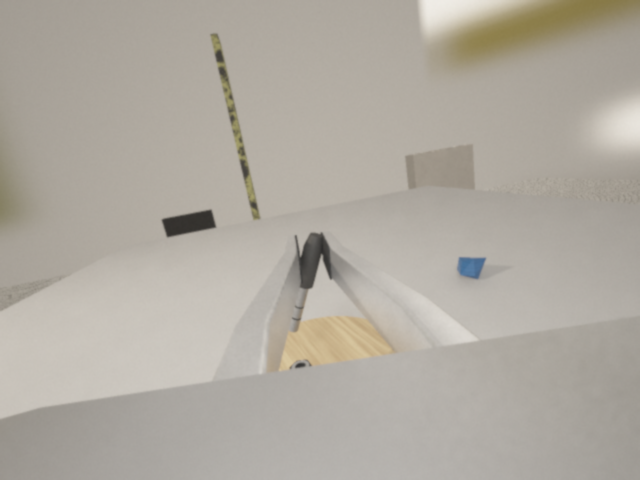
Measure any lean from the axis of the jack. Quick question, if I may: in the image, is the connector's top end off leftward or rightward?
It is off 22° rightward.

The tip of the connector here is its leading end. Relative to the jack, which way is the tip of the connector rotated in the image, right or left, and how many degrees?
Left, 22 degrees

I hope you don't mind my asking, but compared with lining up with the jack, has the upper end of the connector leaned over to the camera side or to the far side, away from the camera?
Camera side

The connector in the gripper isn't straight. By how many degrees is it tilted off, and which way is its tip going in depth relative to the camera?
10°, tip away from the camera
